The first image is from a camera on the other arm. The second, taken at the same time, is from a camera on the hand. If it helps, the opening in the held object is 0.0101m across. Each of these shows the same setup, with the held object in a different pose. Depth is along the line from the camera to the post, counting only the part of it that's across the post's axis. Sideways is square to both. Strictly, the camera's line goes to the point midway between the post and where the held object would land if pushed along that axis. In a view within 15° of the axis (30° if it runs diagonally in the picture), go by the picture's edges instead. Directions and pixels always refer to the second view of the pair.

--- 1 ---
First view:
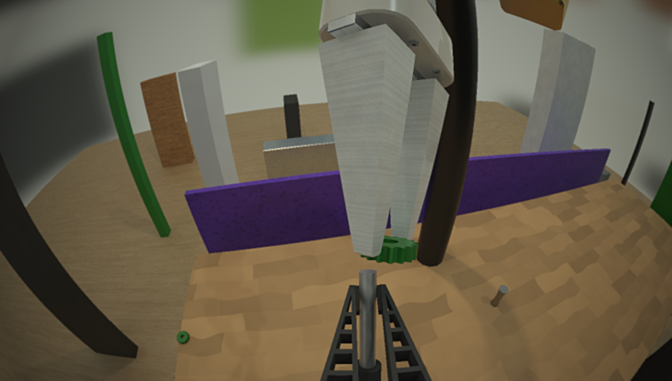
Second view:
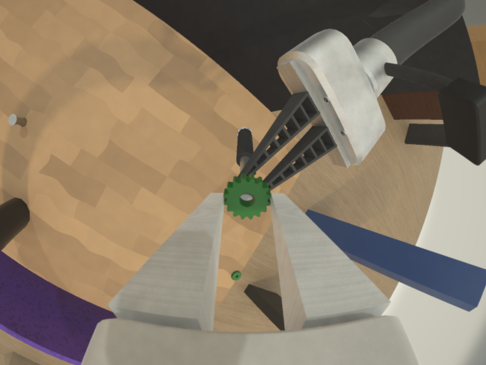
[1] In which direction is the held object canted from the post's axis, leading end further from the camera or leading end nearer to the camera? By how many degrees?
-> 6 degrees further
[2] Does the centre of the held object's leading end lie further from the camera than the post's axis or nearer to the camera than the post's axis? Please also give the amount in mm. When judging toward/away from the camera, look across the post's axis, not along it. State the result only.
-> 12.7 mm nearer
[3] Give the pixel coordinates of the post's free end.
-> (245, 199)
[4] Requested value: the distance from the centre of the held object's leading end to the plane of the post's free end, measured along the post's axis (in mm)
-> 10.4

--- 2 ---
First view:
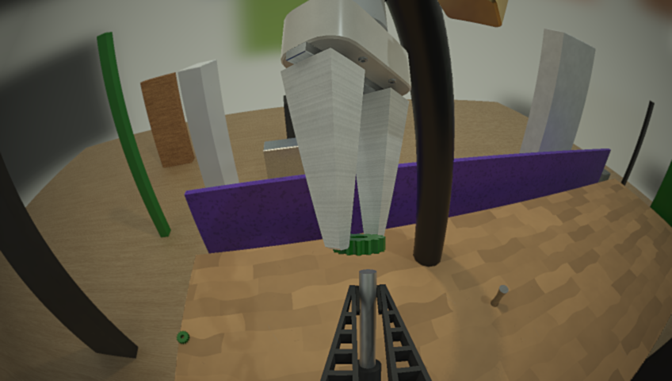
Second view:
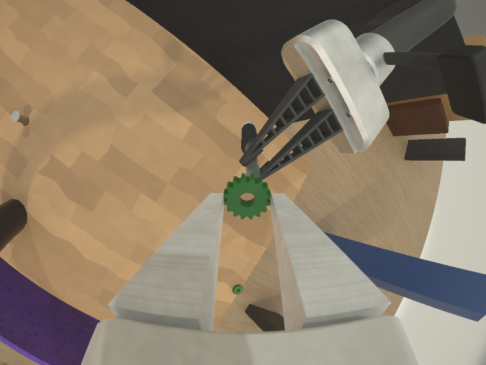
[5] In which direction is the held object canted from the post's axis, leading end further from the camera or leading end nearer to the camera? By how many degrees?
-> 0 degrees
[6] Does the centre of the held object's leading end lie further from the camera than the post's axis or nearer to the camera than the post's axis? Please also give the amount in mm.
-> 8.0 mm further
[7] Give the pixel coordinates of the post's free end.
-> (253, 175)
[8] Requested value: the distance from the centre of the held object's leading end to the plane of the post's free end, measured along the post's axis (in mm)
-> 10.6

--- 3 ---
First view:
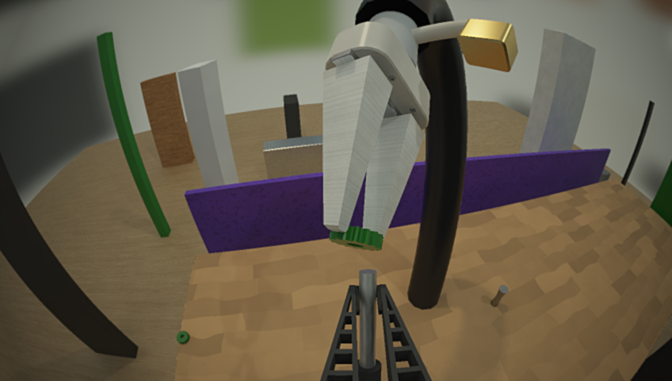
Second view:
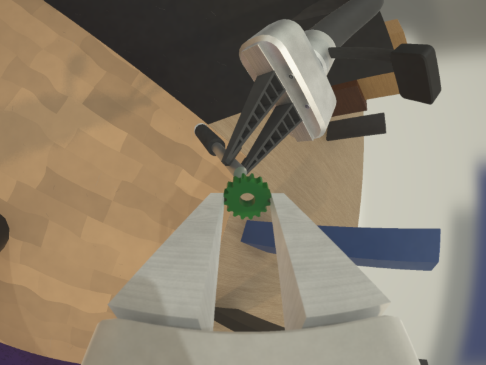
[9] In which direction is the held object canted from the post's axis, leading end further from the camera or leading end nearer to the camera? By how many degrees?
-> 13 degrees further
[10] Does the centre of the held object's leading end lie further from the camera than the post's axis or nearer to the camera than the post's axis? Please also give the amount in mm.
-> 6.7 mm further
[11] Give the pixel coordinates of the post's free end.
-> (240, 173)
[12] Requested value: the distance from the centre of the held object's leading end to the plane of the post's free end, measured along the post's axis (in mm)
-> 14.2
